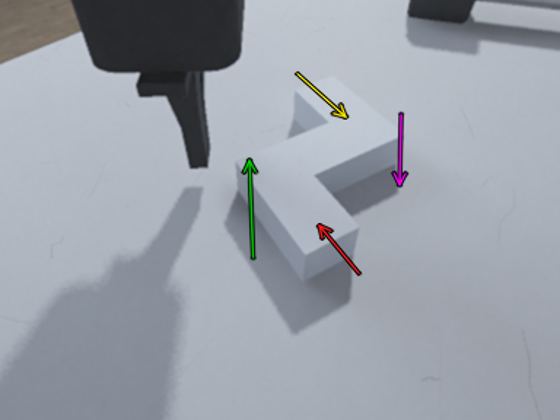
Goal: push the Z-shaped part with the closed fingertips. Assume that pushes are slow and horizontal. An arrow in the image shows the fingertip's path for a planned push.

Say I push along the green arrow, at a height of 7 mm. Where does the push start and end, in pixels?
From (253, 257) to (249, 160)

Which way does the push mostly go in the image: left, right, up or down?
up

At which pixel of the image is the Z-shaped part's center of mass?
(320, 162)

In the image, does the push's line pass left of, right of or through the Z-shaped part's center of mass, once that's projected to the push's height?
Left of it

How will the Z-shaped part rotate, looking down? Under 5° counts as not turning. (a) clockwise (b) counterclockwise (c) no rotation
a
